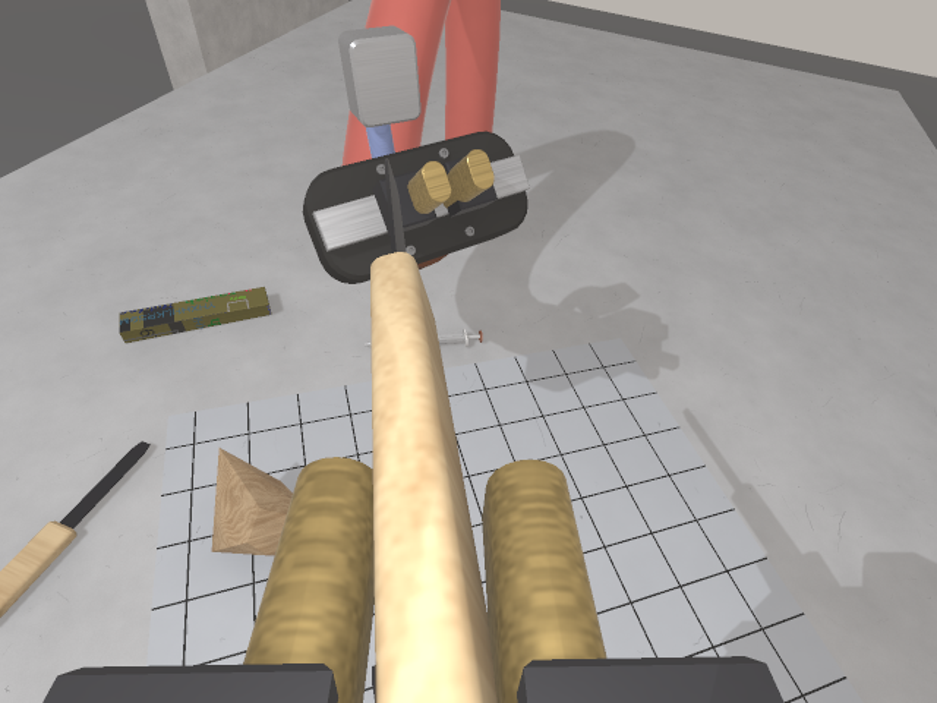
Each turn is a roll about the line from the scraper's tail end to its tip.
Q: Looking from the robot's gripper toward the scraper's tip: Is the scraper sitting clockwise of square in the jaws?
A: No
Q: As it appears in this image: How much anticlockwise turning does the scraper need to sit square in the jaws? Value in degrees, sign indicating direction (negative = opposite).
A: -16
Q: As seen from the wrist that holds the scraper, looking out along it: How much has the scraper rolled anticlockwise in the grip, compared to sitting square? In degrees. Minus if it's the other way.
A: 16
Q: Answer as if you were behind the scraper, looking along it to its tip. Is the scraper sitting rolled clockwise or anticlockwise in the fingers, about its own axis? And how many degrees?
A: Anticlockwise, 16°
